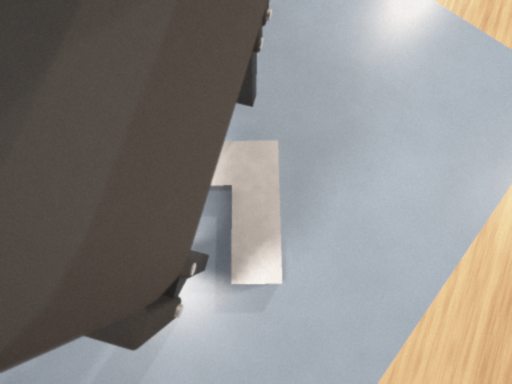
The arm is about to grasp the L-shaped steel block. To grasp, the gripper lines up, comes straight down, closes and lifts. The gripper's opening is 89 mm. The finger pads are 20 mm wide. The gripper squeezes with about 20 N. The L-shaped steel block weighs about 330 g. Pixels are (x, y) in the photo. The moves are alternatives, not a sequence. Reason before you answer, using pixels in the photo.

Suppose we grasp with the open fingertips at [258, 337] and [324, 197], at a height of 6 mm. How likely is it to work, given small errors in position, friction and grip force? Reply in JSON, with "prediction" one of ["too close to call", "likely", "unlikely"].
Way in: clear.
The fingers overlap it by 7 mm from their tips.
They meet a corner or a slope.
That's too steep for friction to hold.
Answer: {"prediction": "unlikely"}

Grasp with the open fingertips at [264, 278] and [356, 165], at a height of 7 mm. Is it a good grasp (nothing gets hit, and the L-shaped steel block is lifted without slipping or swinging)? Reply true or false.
Way in: a finger hits the L-shaped steel block at [252, 267].
Answer: false

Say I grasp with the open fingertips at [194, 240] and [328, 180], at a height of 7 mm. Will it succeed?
Way in: clear.
The fingers overlap it by 7 mm from their tips.
Width at the pads: 35 mm
Once gripped, the pads press on it head-on.
Weight: about 330 g
Center of mass: [243, 198], 12 mm horizontally from the middle of where it's gripped
The pads can hold that.
Answer: Yes.

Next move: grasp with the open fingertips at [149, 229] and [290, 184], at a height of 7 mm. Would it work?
Way in: clear.
The fingers overlap it by 6 mm from their tips.
Width at the pads: 31 mm
Once gripped, the pads press on it about 10° from head-on.
Weight: about 330 g
Center of mass: [243, 198], 7 mm horizontally from the middle of where it's gripped
The pads can hold that.
Answer: Yes

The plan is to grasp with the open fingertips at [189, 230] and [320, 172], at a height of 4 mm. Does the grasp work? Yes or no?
Way in: clear.
The fingers overlap it by 9 mm from their tips.
Width at the pads: 38 mm
Once gripped, the pads press on it head-on.
Weight: about 330 g
Center of mass: [243, 198], 7 mm horizontally from the middle of where it's gripped
The pads can hold that.
Answer: Yes

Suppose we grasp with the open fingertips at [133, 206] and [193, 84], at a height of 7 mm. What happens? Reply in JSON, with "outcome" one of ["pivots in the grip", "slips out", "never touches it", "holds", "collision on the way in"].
Way in: clear.
Between the pads: nothing. They close 4 mm to the side of it.
Answer: {"outcome": "never touches it"}
